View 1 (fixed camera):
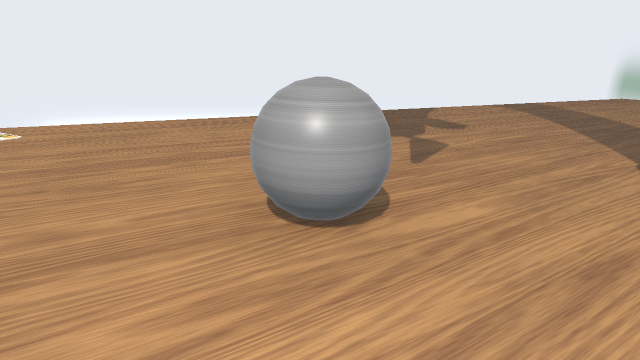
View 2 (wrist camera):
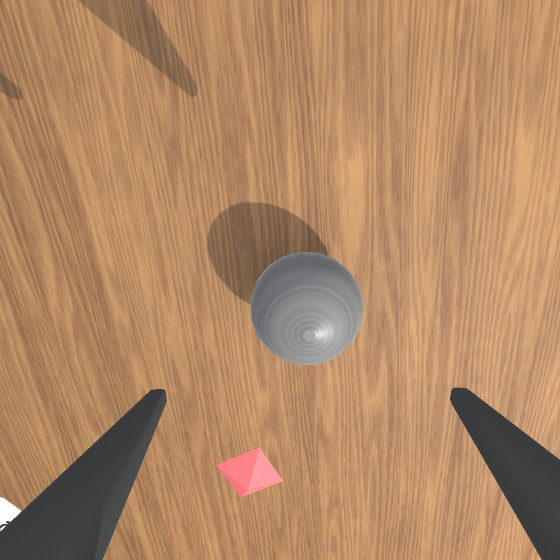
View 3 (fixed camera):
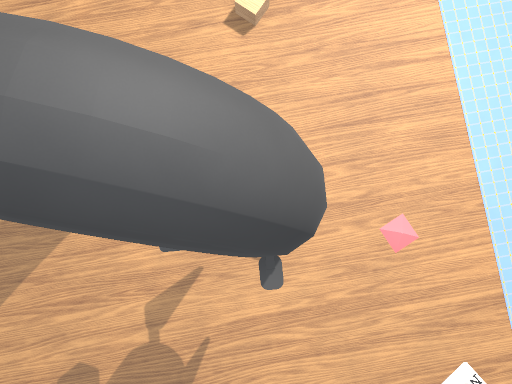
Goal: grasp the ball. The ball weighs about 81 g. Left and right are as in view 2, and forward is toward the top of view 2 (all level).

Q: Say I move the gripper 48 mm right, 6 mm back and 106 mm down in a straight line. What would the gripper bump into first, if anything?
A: The ball
